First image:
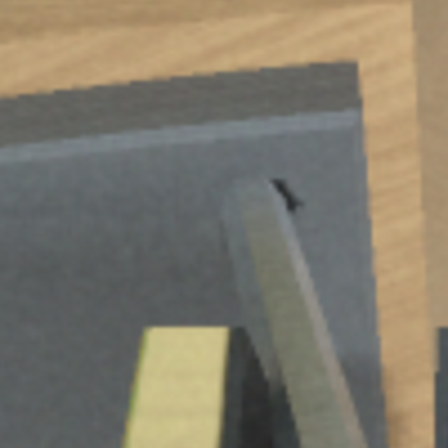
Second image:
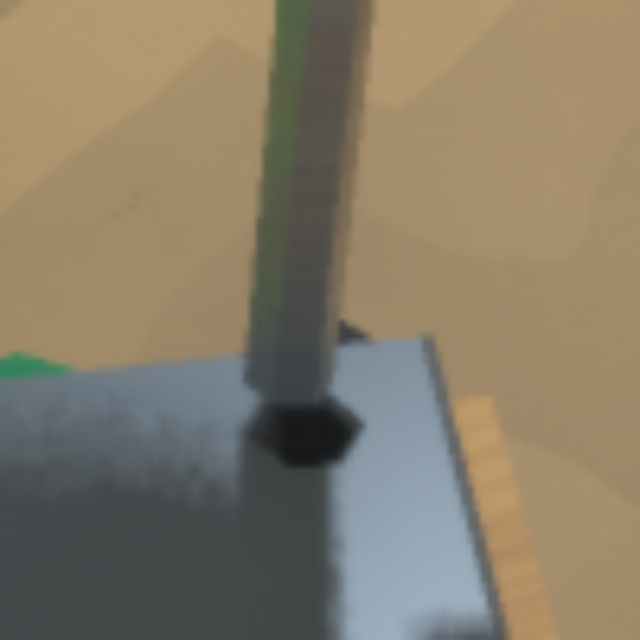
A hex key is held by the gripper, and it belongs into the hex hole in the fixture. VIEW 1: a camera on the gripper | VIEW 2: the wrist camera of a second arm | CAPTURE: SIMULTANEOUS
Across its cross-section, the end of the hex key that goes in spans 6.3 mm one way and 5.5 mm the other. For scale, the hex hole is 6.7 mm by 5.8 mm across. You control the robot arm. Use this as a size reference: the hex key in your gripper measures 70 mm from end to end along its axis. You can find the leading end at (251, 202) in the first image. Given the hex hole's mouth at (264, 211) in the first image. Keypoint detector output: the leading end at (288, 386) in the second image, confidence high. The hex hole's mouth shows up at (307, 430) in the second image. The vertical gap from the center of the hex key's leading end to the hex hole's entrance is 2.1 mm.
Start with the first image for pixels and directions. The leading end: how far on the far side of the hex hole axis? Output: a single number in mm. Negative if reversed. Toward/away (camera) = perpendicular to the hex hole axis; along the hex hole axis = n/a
-2.2
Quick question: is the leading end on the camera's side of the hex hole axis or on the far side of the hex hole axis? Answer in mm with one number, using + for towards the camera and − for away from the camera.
2.2
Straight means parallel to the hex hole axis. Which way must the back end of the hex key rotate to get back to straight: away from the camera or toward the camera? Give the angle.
Away from the camera, 10°
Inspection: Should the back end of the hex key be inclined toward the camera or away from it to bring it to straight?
The back end should be inclined 10° away from the camera.
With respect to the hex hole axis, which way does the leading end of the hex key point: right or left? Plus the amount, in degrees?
6° left
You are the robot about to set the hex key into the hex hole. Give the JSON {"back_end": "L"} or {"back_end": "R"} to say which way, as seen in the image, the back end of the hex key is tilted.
{"back_end": "R"}
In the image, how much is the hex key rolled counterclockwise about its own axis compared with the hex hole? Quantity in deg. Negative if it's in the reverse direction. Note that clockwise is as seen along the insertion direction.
0
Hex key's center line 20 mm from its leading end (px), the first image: (272, 278)
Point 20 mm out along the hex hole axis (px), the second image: (304, 205)
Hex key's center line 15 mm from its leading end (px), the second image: (306, 198)
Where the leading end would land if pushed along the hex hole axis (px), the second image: (288, 409)
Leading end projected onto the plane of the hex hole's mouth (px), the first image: (252, 191)
